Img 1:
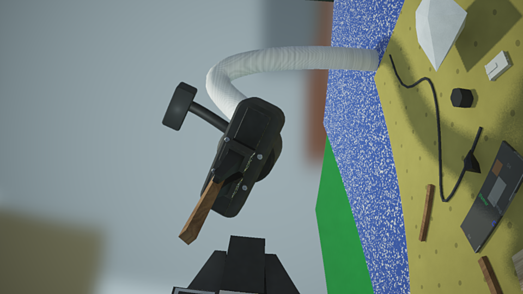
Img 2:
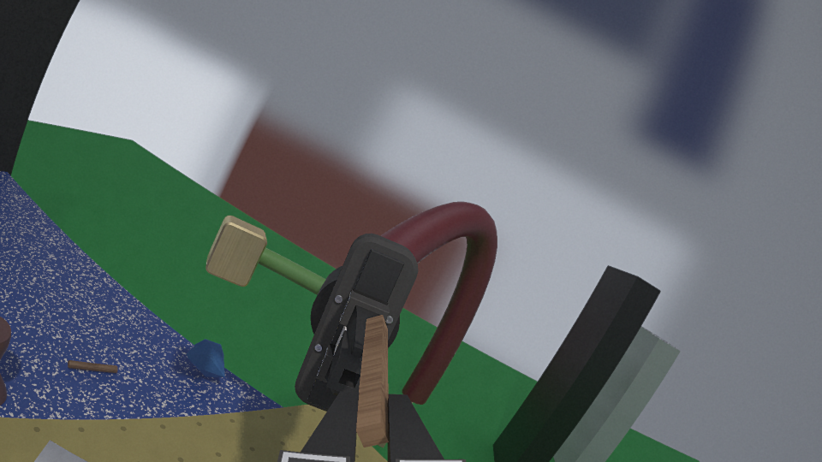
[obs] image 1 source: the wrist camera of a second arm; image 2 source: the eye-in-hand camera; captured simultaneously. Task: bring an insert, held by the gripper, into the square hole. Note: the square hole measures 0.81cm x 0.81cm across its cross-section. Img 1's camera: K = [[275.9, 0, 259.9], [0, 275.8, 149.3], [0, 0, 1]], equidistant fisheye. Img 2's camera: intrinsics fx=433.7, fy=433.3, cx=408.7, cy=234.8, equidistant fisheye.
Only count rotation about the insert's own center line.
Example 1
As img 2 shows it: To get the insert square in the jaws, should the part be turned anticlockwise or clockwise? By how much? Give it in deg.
Clockwise, 21°
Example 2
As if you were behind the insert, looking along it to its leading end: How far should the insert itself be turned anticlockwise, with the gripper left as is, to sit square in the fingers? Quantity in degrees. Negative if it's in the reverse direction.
-21
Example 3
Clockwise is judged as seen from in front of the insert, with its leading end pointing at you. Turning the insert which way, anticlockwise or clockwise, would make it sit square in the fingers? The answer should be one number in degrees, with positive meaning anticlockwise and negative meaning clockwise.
21
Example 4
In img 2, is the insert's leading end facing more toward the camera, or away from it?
Away
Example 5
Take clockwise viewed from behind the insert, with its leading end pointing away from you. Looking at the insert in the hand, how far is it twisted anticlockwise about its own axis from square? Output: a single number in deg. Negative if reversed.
21
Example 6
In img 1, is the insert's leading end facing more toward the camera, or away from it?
Toward
